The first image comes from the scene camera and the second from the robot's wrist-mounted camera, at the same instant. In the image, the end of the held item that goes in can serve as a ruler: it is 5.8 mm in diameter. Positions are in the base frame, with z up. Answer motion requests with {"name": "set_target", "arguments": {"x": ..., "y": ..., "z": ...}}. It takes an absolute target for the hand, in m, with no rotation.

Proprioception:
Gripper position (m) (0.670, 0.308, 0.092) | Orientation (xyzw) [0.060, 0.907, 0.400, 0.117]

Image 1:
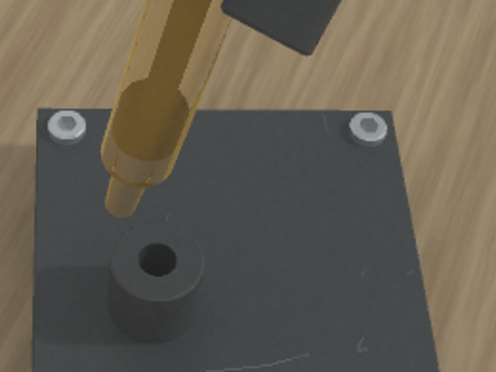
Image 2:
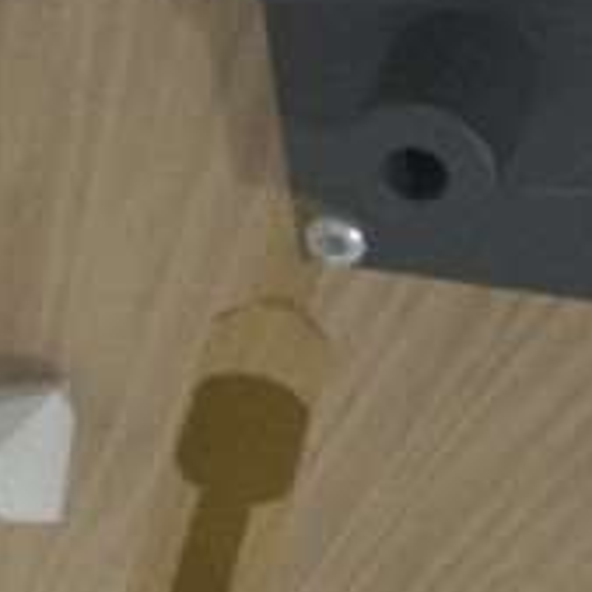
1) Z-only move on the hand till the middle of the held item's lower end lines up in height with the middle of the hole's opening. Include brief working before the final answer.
Now at (0.670, 0.308, 0.092)
Move by (0.000, 0.000, -0.010)
x: 0.670 + 0.000 = 0.670
y: 0.308 + 0.000 = 0.308
z: 0.092 - 0.010 = 0.082
So: {"name": "set_target", "arguments": {"x": 0.670, "y": 0.308, "z": 0.082}}
